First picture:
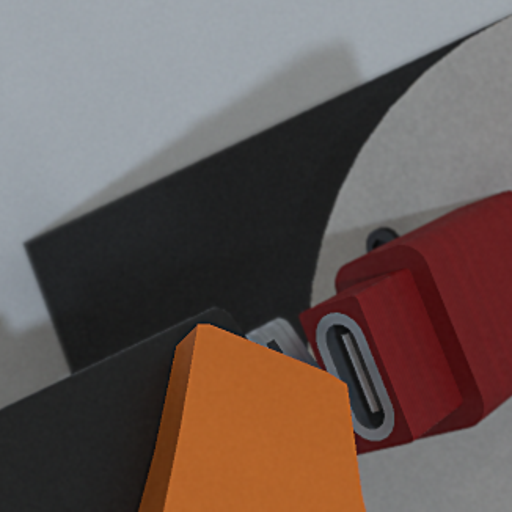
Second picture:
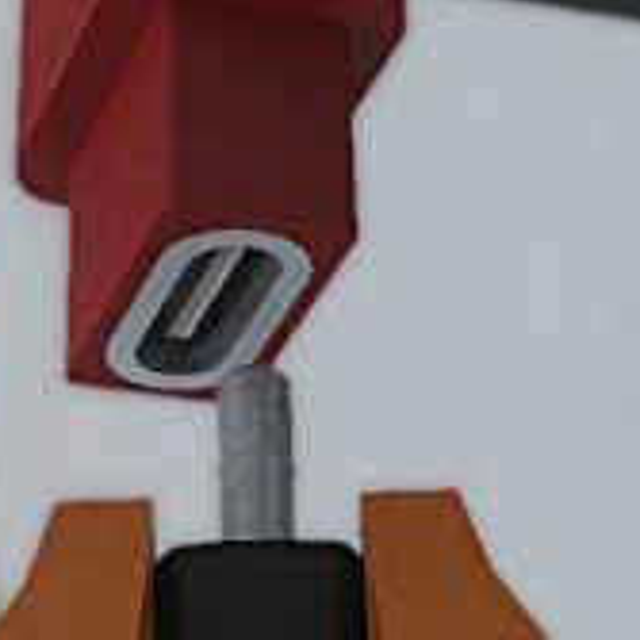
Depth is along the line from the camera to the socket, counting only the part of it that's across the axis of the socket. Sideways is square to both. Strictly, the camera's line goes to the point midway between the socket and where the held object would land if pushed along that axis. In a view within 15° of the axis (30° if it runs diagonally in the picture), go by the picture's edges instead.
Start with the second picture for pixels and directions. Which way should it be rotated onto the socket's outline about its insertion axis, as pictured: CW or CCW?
CW

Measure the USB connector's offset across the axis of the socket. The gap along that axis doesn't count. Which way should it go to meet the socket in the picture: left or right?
Left

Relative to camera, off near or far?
Far
